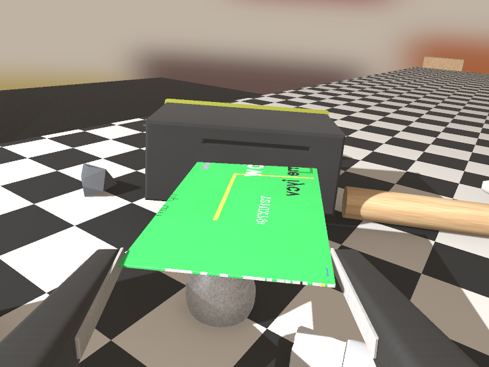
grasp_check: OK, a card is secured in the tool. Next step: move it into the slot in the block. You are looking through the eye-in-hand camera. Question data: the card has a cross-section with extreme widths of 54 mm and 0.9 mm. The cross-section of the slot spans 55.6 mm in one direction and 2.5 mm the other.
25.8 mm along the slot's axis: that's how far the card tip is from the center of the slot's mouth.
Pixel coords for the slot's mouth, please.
(255, 145)

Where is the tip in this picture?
(255, 165)

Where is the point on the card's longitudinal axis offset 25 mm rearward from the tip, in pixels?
(249, 185)

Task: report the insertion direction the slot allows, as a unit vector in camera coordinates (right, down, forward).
[0.05, -0.27, 0.96]

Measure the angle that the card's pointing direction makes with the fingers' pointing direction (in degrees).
9

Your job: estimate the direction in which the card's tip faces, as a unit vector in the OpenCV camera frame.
[0.16, -0.25, 0.96]

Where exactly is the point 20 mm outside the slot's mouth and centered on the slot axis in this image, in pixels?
(256, 157)

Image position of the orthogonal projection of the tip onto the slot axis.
(256, 161)

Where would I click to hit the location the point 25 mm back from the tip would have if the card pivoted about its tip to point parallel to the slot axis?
(256, 186)

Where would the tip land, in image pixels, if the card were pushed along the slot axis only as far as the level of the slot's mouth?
(255, 149)

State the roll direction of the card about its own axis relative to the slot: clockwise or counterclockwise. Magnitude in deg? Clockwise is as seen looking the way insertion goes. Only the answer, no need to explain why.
4 degrees counterclockwise

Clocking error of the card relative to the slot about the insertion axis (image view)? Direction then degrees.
CCW 4 deg

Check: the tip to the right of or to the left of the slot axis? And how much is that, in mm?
0.4 mm left

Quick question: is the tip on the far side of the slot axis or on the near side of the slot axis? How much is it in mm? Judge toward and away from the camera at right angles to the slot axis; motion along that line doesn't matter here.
2.1 mm to the far side

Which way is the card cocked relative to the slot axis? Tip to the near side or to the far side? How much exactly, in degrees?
1 degree to the far side
